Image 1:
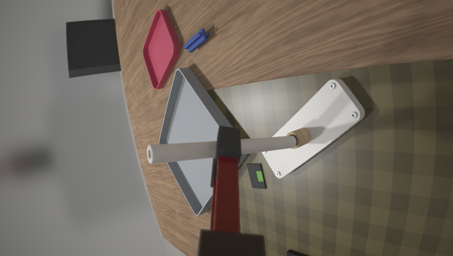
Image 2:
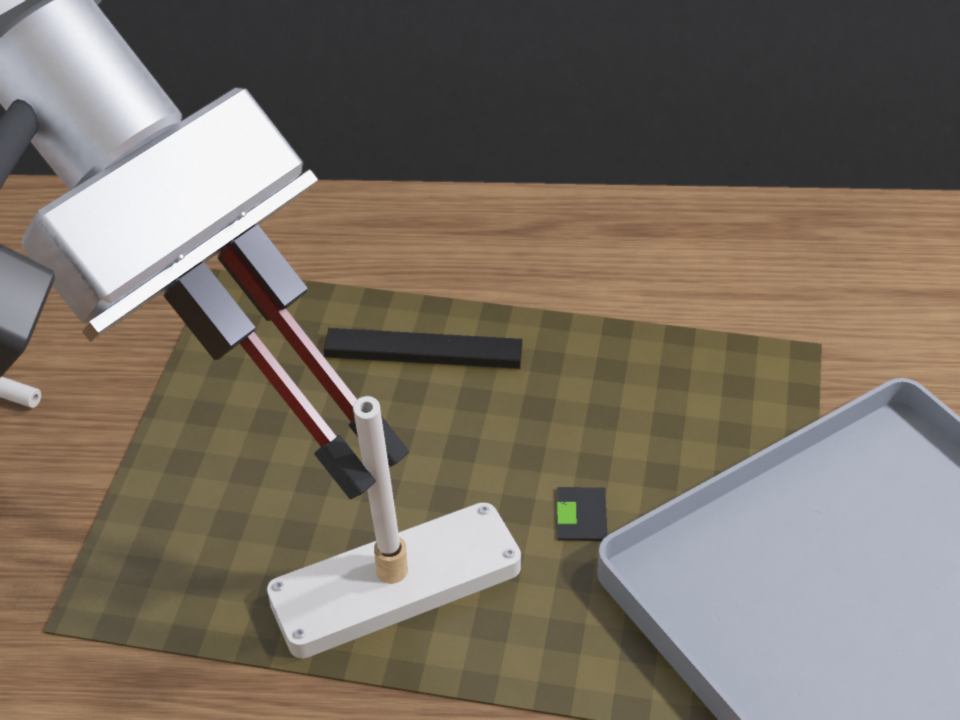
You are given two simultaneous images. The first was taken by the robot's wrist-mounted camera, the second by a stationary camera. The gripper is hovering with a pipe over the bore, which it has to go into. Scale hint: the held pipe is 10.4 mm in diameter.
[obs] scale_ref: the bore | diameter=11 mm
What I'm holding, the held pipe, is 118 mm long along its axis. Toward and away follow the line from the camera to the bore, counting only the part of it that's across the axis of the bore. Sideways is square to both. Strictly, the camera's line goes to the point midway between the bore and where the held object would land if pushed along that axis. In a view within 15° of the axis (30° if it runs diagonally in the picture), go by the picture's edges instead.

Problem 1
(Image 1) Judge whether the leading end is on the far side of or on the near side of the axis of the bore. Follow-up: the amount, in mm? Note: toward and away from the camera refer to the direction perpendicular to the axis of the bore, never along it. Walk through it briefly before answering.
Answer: Image 1: leading end at (291, 141), bore at (292, 140)
Image 2: leading end at (388, 543), bore at (390, 547)
Let g be the gap along the axis, d the offset away from image 1's camera, and s the offset downward in image 1
s ≈ 0.6 mm
In image 1 it looks 1.2 mm out along the axis: 0.64 g + 0.77 d = 1.2
In image 2 it looks -0.6 mm across the axis (right is positive): 1.0 d - 0.07 s = -0.6
Solving: g = 2.5 mm, d = -0.6 mm
Answer: 0.6 mm to the near side
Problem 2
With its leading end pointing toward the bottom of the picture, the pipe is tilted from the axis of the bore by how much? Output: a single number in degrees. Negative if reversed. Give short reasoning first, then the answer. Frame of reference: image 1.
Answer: Leading end at (291, 141)
50 mm back along its center line: (246, 146)
If it were straight, that would be at (247, 159)
The difference has a component of 12.4 px toward the top of the picture
At about 1.44 px/mm, that's 12.4 / 1.44 = 8.6 mm
Its rear end leans asin(8.6 / 50) = 10° that way, so its leading end points toward the bottom of the picture
Answer: 10
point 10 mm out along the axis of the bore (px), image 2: (388, 534)
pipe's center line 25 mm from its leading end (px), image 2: (384, 518)
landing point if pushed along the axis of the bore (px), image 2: (388, 546)
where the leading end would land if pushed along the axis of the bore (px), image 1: (293, 141)
